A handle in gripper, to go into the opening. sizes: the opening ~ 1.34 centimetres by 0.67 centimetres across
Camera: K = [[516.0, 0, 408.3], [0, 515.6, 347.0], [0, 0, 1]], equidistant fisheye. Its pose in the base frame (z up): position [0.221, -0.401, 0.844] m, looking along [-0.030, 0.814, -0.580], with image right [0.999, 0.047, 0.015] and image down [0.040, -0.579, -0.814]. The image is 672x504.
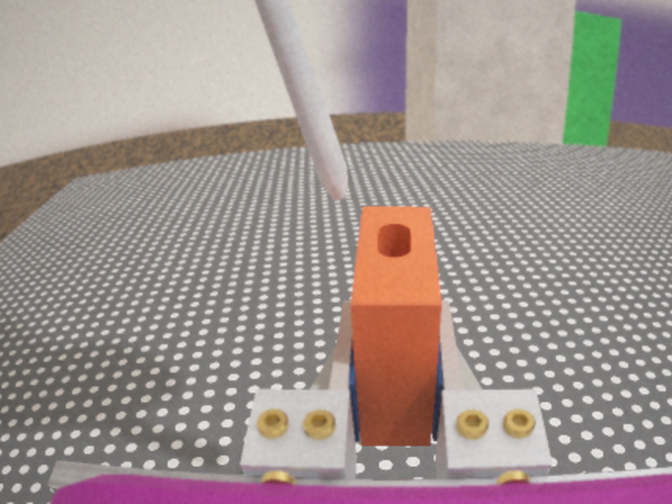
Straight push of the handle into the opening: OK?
Not yet. Tilt the handle's tail end 15.6° right and 5.1° closer to the camera, pivoting on its leading end. Turn it 2.5° counterclockwise, as seen from its tail end. Move the handle 10 mm right and 6 mm closer to the camera. Then slide it straight in.
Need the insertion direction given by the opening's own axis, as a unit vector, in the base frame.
[-0.01, 0.12, -0.99]
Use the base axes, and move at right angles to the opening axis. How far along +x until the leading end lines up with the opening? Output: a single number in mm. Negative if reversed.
11
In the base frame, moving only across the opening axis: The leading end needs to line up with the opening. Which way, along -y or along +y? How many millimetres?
5 mm -y
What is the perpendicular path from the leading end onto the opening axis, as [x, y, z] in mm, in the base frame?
[11.1, -4.5, -0.6]
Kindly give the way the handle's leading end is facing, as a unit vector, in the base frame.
[0.27, 0.07, -0.96]
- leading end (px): (340, 193)
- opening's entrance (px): (394, 239)
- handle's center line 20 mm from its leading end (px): (308, 102)
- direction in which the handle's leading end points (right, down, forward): [0.26, 0.75, 0.60]
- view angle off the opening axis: 59.6°
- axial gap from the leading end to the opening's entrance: 8 mm
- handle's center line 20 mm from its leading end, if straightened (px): (336, 98)
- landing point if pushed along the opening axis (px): (342, 227)
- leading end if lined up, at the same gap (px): (394, 205)
